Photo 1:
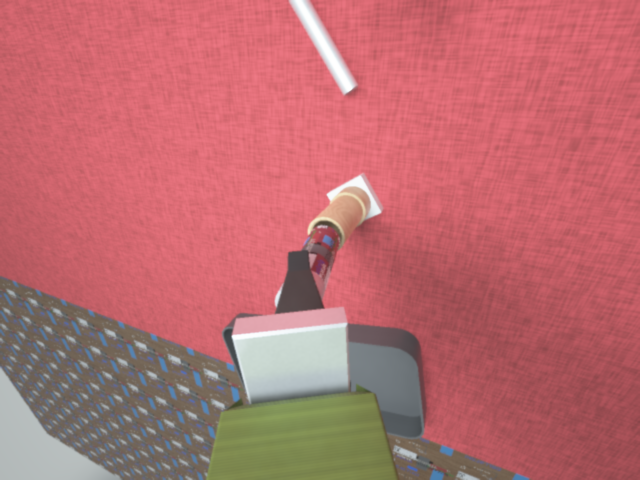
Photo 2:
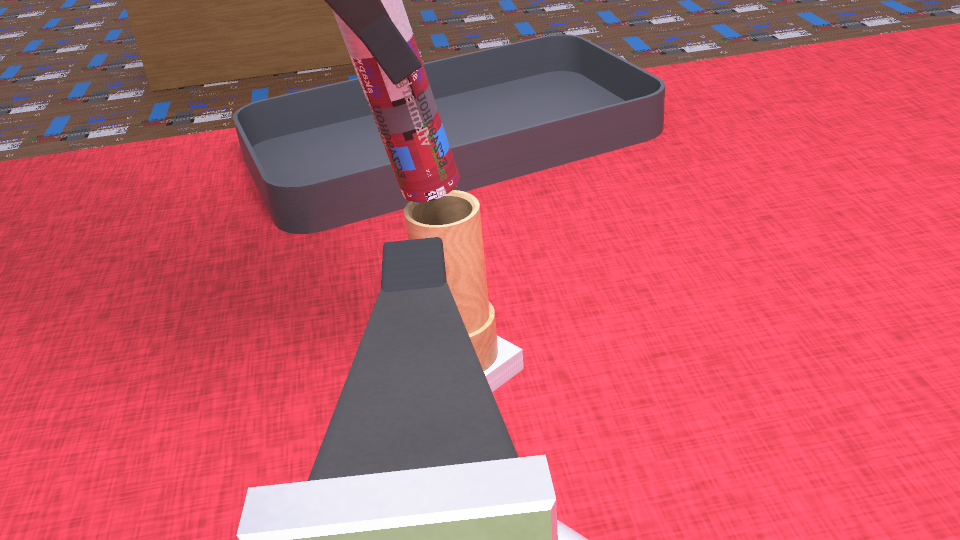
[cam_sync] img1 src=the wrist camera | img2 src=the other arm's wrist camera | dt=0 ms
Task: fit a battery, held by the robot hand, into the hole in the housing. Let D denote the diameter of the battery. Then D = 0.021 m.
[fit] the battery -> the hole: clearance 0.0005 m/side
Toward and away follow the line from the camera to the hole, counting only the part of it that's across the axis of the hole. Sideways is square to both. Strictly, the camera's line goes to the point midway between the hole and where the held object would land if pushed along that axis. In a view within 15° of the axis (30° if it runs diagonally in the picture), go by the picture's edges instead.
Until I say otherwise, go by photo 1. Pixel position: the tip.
[324, 239]
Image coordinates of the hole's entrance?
[325, 235]
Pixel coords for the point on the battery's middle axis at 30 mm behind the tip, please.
[314, 262]
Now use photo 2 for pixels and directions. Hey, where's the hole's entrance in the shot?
[441, 207]
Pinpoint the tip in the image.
[431, 185]
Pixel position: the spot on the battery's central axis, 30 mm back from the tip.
[404, 110]
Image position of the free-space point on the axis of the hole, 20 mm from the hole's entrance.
[435, 157]
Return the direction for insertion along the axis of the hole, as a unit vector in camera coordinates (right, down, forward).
[0.08, 0.83, 0.55]
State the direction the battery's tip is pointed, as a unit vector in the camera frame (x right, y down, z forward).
[0.26, 0.77, 0.58]
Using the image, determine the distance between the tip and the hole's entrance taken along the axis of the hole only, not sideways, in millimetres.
11 mm
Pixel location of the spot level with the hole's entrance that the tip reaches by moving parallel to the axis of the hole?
[434, 212]
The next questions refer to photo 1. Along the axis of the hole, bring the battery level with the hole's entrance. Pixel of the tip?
[329, 233]
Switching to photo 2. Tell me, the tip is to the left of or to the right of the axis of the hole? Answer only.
Left
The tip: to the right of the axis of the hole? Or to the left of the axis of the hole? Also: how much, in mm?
Left, 3 mm
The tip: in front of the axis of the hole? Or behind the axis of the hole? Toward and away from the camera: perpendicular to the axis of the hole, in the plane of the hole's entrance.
In front
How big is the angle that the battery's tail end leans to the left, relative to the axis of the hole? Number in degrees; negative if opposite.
11
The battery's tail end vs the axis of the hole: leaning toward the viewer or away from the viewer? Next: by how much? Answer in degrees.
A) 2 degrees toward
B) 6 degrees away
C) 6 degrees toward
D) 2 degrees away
A
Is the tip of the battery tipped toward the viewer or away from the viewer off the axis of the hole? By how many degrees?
Away, 2 degrees
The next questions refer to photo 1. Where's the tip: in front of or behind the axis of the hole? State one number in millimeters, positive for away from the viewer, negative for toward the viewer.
-4
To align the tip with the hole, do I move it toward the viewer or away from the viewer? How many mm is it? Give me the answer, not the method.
Away, 4 mm
